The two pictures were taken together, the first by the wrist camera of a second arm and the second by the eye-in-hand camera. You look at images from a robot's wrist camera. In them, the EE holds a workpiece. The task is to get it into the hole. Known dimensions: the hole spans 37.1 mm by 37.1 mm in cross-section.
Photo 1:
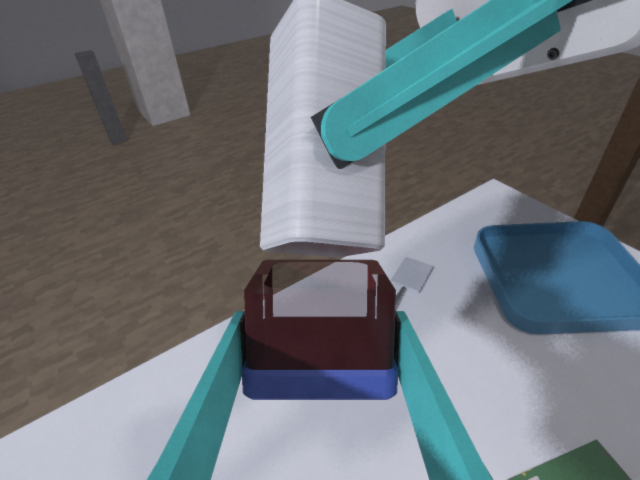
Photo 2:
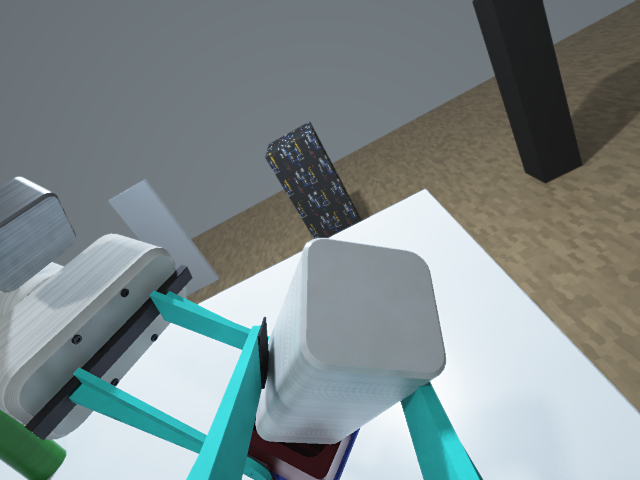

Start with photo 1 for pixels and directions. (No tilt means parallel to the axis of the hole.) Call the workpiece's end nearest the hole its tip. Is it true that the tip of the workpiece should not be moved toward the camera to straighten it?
Yes
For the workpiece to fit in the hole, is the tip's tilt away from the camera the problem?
No
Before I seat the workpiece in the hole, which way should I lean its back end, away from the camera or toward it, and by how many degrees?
Toward the camera, by 18 degrees.
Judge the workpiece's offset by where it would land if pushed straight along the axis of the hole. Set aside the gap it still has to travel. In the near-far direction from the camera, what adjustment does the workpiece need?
Move it nearer the camera.
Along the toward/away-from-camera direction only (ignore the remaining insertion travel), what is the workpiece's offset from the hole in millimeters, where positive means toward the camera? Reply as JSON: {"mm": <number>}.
{"mm": -2.3}
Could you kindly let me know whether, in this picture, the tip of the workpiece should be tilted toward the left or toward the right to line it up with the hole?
The tip should be tilted toward the right.
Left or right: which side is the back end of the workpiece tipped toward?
Right
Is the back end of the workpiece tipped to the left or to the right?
right
